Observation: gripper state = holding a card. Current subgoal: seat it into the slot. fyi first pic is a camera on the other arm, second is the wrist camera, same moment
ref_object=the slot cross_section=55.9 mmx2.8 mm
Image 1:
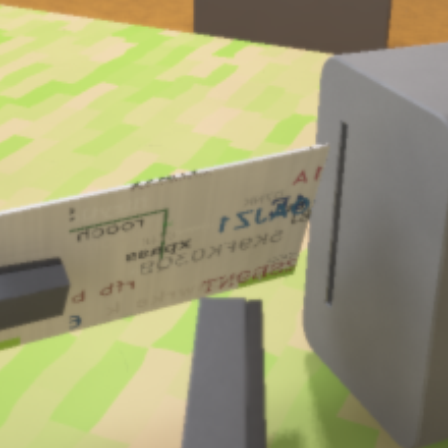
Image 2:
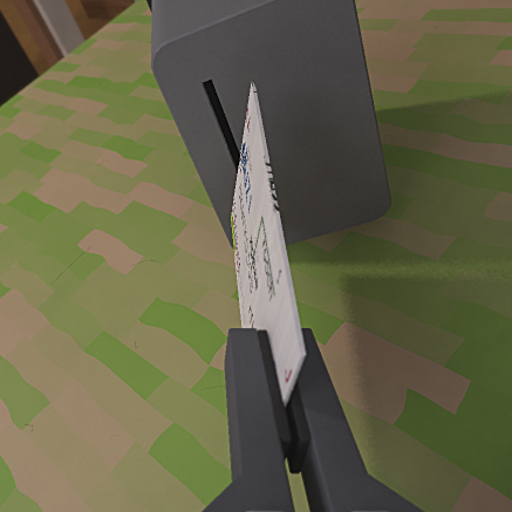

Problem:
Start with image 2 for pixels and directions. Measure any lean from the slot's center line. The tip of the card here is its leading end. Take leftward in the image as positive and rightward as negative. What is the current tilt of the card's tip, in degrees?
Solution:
-2°
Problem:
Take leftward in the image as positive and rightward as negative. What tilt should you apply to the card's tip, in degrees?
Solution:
2°
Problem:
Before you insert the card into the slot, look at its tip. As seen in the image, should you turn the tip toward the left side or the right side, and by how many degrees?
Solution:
The left side, 2 degrees
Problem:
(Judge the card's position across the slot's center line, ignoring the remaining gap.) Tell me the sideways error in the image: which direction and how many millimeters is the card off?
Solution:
Right, 1.7 mm
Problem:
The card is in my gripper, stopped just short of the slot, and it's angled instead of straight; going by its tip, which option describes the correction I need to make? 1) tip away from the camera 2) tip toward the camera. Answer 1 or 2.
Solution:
1
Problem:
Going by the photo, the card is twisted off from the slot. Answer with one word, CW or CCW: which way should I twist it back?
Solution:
CCW
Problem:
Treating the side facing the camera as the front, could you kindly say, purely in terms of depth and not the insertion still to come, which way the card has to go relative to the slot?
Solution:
Toward the back
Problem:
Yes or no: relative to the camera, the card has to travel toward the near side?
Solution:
No
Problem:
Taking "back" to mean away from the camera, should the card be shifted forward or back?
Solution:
back
